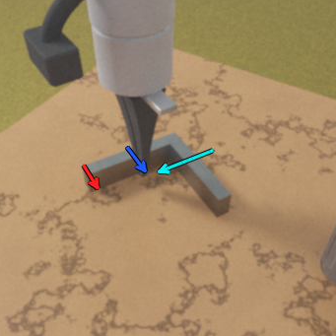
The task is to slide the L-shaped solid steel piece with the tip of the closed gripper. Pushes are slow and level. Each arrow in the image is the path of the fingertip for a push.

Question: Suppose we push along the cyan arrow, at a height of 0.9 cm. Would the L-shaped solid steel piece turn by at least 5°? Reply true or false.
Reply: false
